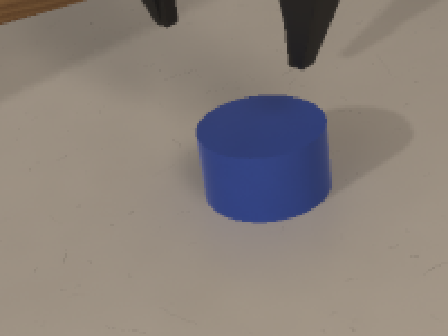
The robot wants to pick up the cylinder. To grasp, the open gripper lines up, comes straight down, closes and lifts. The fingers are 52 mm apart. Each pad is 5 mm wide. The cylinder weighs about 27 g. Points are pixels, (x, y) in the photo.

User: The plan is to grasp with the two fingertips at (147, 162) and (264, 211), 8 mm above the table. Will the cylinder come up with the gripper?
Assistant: No
